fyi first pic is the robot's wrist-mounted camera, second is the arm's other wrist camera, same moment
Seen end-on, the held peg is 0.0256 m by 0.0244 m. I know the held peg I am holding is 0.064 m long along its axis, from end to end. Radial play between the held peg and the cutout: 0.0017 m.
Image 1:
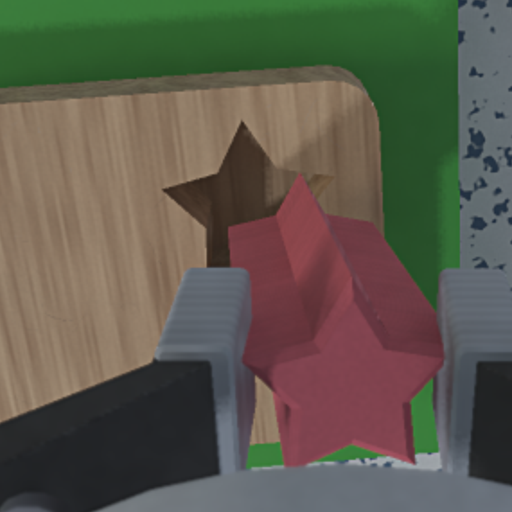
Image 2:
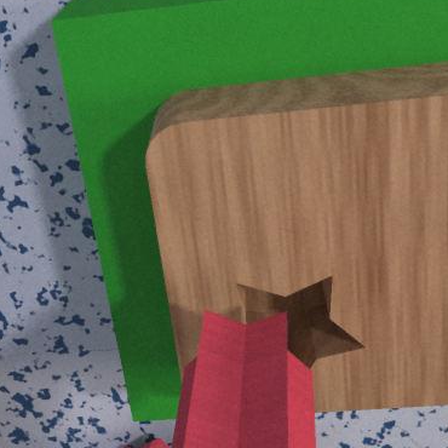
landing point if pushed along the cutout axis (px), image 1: (299, 228)
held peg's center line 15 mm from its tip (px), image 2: (243, 406)
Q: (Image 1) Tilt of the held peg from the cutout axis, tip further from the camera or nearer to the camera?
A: further
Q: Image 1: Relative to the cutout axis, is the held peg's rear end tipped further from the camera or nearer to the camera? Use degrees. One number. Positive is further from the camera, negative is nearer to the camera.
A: -3
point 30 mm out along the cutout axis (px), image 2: (302, 439)
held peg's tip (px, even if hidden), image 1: (300, 245)
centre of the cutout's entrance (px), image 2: (288, 332)
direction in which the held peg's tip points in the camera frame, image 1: [-0.14, -0.34, 0.93]
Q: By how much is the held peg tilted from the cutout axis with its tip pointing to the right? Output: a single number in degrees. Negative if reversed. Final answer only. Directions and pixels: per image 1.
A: -4
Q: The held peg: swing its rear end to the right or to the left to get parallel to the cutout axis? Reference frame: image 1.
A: left
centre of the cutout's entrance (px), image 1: (251, 210)
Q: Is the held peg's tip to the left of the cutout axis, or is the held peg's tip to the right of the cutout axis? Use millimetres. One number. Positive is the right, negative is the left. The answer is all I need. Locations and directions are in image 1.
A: 9
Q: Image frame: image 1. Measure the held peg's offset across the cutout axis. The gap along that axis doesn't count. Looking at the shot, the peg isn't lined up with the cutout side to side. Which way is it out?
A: Right
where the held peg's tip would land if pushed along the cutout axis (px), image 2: (246, 319)
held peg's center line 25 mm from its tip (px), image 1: (315, 288)
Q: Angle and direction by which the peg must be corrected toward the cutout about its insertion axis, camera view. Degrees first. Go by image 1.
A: 4° counterclockwise
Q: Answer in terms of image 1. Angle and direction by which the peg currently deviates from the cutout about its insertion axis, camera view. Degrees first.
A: 4° clockwise
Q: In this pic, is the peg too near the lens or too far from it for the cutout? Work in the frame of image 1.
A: Too far
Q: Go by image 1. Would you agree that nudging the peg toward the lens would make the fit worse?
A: No
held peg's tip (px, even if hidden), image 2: (247, 349)
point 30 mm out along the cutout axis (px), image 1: (246, 264)
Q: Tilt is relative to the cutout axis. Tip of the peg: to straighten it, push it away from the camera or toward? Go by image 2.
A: Away
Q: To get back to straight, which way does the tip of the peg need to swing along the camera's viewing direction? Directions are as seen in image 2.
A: Away from the camera
